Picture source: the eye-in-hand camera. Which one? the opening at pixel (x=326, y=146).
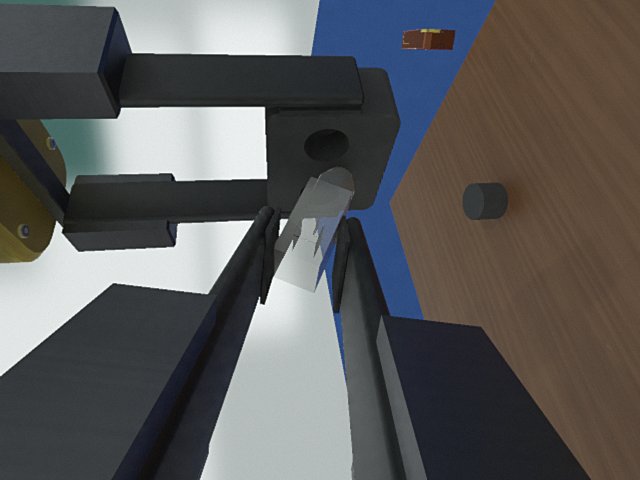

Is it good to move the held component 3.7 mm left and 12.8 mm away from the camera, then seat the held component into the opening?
No. That move goes the wrong way. Tilt the held component's back end 26 degrees right and 5 degrees away from the camera, pivoting on its tip. Shift the held component 3.7 mm left and 12.8 mm towards the camera. Then guide it straight in.
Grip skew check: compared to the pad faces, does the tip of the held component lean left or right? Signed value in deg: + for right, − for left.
16
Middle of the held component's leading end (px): (341, 175)
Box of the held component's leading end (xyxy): [330, 166, 352, 183]
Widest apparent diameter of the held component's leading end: 24 px
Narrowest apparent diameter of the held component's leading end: 15 px
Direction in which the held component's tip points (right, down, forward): [0.37, -0.78, 0.50]
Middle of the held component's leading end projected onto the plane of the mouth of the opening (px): (340, 168)
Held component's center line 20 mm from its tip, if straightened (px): (347, 219)
